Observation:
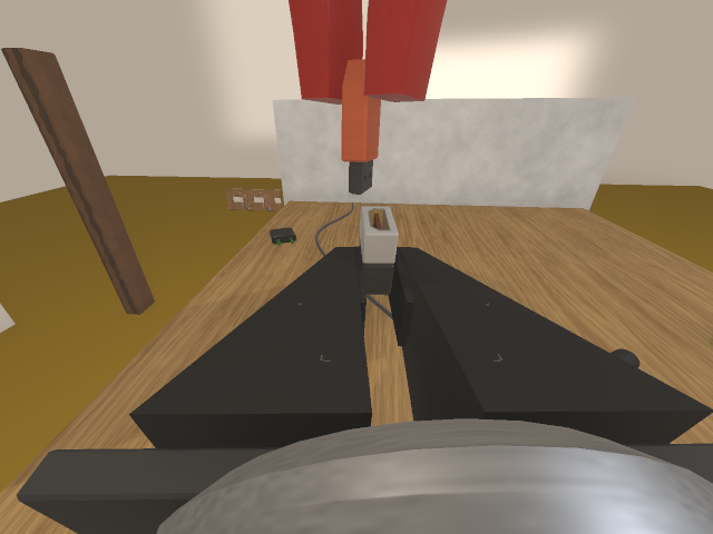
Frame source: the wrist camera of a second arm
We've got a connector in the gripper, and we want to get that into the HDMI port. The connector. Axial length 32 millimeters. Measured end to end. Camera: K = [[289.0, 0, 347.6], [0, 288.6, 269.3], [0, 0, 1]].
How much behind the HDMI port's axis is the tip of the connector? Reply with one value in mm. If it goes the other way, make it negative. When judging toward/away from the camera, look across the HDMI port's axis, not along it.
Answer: 5.6

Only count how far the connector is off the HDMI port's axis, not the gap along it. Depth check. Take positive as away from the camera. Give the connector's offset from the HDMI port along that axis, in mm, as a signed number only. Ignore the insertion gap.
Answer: +5.6

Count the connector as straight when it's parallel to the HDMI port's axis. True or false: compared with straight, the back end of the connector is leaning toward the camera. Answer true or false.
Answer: false

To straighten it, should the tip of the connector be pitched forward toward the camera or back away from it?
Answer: The tip should be pitched back away from the camera.

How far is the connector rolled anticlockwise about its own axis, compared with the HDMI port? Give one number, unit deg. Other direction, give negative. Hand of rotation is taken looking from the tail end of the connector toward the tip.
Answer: -18

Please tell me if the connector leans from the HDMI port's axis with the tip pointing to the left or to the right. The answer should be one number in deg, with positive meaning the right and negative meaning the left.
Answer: 1

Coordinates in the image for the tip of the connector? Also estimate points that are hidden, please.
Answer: x=359, y=190

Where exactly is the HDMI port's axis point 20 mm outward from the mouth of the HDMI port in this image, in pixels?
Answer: x=384, y=150

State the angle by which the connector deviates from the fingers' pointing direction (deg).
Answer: 0

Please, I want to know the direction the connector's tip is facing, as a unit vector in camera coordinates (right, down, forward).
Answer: [-0.02, 0.90, 0.43]

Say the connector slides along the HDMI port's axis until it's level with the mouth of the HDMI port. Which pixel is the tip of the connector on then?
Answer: x=359, y=210
